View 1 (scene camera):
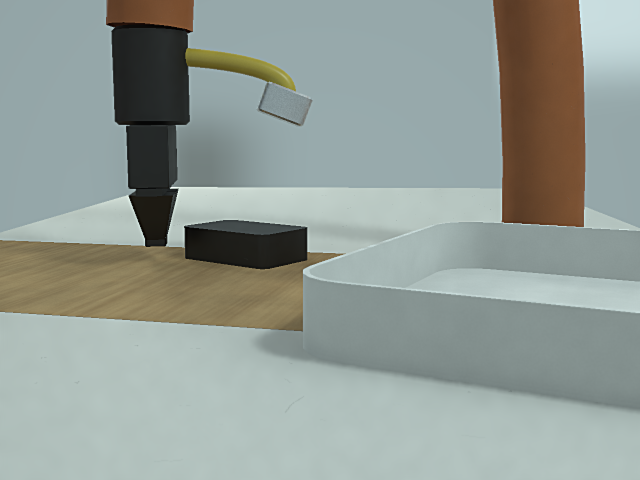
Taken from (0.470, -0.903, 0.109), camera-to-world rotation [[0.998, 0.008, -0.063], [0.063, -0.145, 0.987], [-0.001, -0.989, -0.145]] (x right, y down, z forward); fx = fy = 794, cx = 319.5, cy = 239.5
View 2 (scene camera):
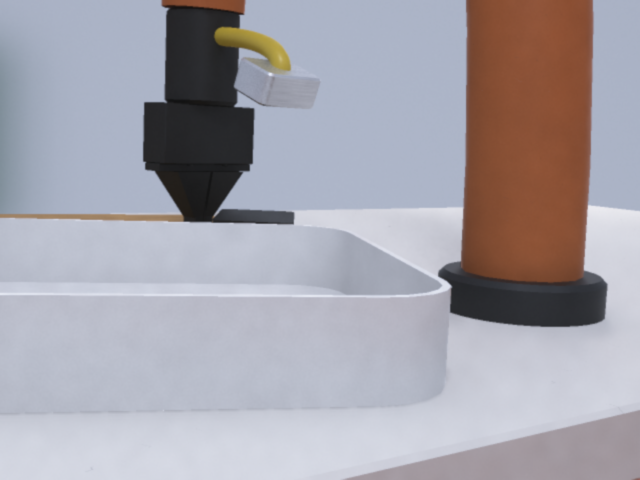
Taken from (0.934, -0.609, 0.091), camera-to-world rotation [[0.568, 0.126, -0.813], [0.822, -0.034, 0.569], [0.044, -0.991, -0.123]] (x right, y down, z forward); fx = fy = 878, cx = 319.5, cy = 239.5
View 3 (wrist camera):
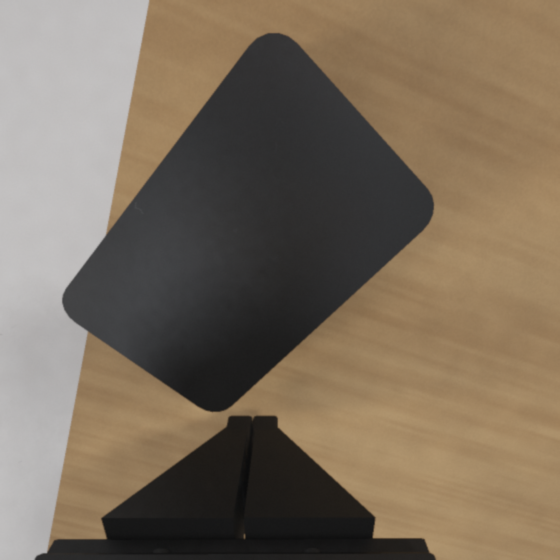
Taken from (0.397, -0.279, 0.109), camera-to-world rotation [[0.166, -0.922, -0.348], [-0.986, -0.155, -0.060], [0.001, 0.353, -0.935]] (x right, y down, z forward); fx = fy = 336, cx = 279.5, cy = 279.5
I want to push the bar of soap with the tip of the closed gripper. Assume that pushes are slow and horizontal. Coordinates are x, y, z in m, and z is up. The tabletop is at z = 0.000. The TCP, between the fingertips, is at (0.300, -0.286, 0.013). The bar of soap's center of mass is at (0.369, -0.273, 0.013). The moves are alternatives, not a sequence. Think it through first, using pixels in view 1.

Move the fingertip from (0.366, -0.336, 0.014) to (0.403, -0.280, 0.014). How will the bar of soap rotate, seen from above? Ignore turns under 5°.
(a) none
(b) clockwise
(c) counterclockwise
Center of mass: (245, 242)
Path: (228, 254) to (286, 243)
Looking along the push, its line passes 0.032 m right of the center of mass.
Pushing on the right turns it counterclockwise.
Answer: c

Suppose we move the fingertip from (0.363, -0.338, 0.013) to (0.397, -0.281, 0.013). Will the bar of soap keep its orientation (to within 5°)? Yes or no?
Center of mass: (245, 242)
Path: (223, 256) to (278, 244)
Looking along the push, its line passes 0.028 m right of the center of mass.
Pushing on the right turns it counterclockwise.
Answer: No
